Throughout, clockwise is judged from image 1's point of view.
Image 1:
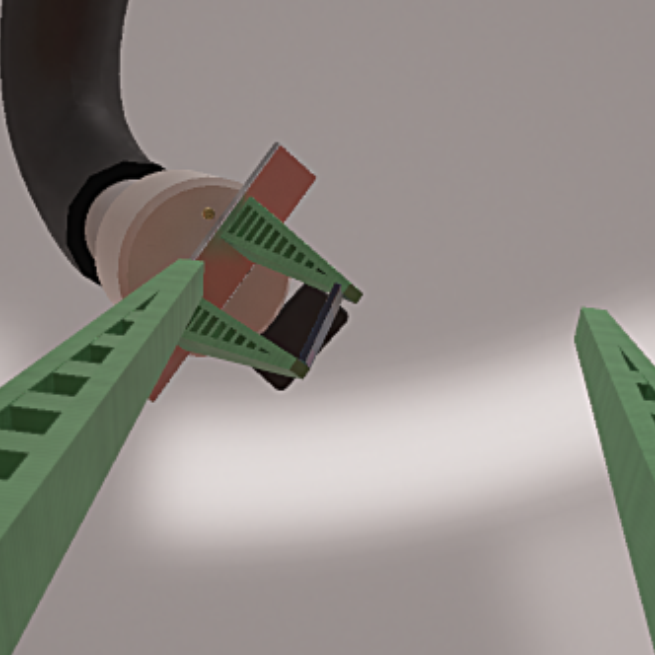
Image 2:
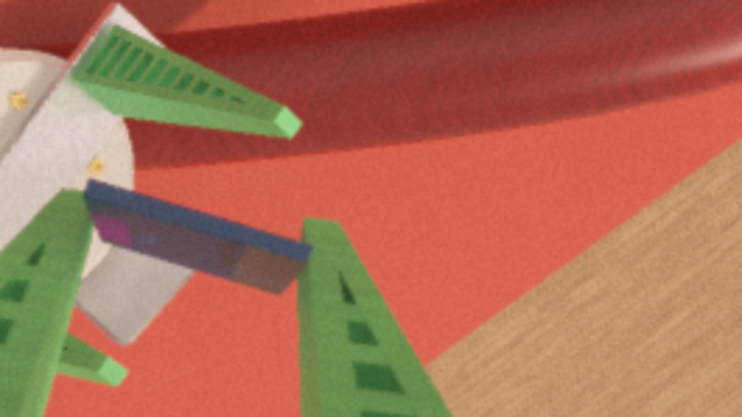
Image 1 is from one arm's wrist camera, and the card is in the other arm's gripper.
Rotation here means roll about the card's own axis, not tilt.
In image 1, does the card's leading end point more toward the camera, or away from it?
toward
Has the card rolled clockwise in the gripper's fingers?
no
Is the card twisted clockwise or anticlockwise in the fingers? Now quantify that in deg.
10° anticlockwise
